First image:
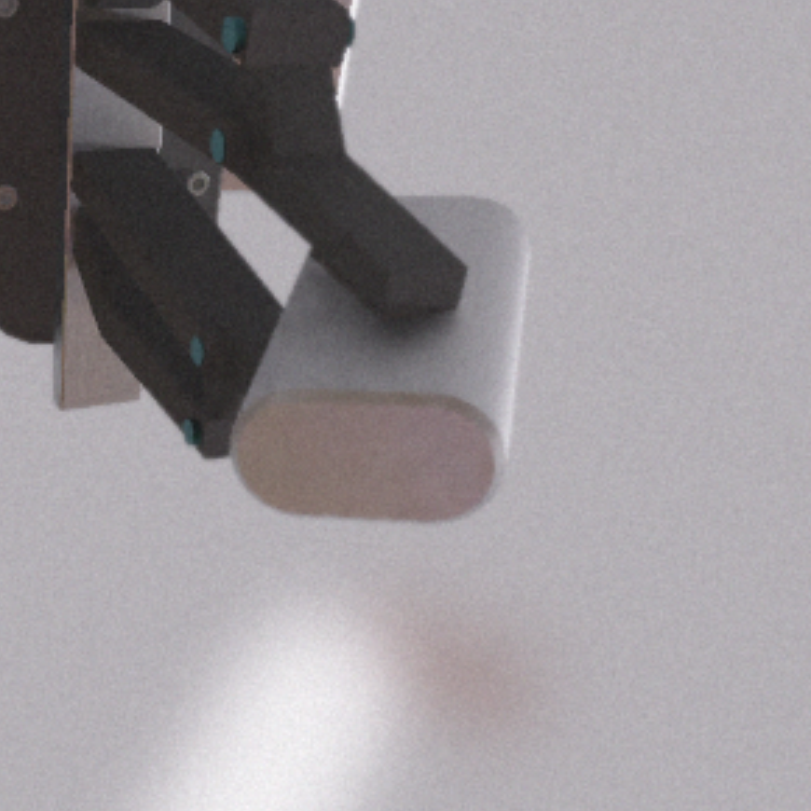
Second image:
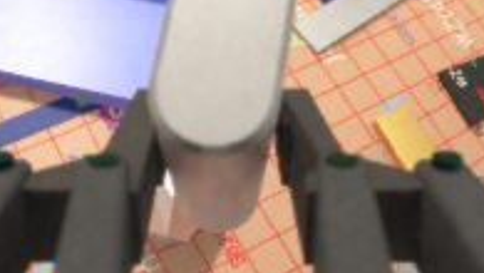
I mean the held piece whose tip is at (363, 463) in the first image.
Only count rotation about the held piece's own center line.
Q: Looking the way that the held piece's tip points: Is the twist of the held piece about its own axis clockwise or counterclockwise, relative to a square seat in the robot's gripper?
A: Clockwise
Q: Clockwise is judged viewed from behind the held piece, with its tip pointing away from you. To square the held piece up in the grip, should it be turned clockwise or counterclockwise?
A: Counterclockwise
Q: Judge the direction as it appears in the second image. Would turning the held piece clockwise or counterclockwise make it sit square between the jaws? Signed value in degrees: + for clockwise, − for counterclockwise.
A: -10.3
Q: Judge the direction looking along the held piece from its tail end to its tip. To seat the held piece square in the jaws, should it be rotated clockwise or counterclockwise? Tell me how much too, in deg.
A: 10.3° counterclockwise
